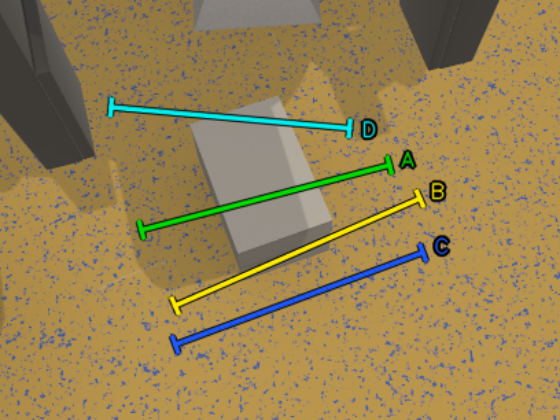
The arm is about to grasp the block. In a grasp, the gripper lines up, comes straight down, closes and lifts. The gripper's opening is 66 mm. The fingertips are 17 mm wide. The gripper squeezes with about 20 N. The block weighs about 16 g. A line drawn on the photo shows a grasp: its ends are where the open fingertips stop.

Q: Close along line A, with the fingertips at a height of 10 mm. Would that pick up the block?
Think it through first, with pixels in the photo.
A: Open fingertips: [141, 230] and [389, 165]
Way in: clear.
The fingers overlap it by 10 mm from their tips.
Width at the pads: 24 mm
Once gripped, the pads press on it head-on.
Weight: about 16 g
Center of mass: [260, 188], 3 mm horizontally from the middle of where it's gripped
The pads can hold that.
Answer: Yes
